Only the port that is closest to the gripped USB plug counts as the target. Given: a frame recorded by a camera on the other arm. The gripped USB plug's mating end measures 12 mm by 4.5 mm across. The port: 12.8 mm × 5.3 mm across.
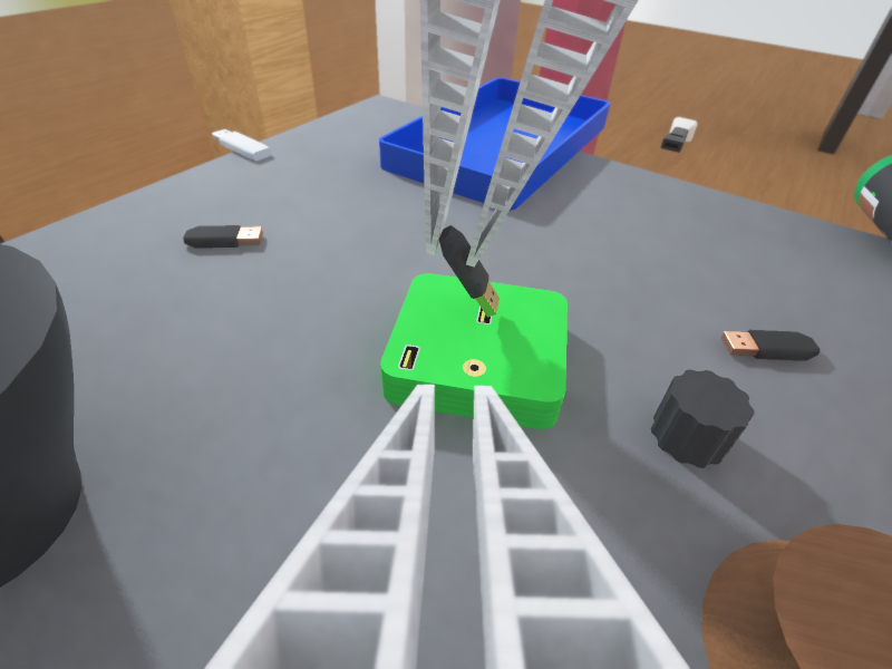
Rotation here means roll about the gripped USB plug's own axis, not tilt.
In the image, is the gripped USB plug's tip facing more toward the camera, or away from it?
Away
